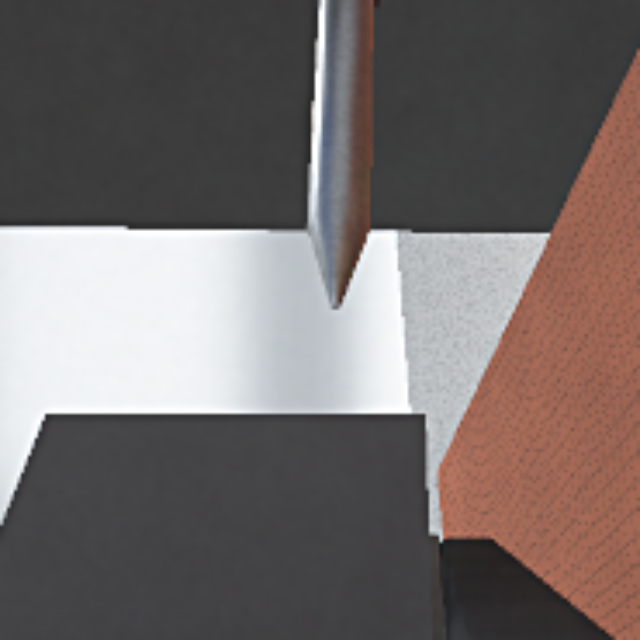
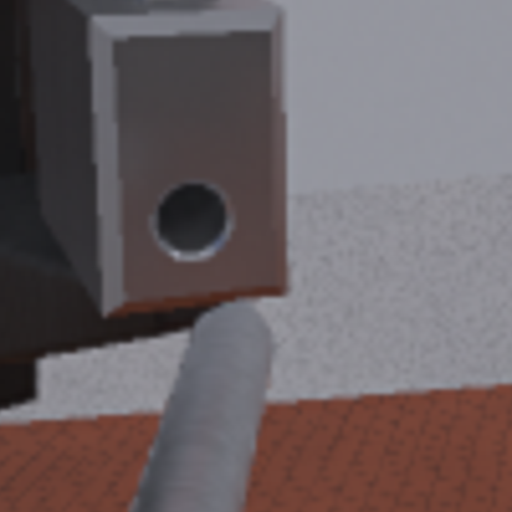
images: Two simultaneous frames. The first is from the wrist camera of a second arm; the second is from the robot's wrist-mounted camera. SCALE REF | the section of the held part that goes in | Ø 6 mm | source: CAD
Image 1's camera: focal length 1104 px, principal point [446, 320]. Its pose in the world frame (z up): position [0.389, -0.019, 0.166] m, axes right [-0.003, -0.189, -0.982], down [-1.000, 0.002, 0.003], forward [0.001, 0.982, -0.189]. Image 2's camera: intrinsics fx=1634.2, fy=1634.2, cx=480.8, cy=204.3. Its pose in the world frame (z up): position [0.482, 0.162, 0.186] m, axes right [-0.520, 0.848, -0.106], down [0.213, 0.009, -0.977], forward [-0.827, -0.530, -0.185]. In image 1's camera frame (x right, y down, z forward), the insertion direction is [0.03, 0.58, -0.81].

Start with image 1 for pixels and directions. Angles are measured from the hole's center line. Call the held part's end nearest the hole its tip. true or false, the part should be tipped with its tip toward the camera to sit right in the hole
true
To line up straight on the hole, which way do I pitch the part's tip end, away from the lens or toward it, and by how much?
Toward the lens, 20°
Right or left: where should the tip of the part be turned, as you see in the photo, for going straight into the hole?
left
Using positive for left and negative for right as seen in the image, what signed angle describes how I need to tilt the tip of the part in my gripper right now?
2°
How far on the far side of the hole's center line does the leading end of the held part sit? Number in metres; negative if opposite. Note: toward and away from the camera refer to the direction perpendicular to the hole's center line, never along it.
-0.001
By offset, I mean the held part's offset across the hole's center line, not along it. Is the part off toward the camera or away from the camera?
toward the camera
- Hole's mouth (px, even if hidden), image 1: [311, 480]
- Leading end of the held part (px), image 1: [335, 306]
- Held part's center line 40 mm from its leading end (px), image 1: [346, 9]
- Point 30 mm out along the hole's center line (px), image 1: [331, 264]
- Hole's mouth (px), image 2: [193, 220]
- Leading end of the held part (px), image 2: [243, 304]
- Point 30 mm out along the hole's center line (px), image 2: [293, 329]
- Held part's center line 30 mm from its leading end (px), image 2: [198, 469]
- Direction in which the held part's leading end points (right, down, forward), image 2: [-0.05, -0.26, 0.96]
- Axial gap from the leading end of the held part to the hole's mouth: 0.021 m
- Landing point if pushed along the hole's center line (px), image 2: [179, 230]
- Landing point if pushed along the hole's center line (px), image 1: [322, 468]
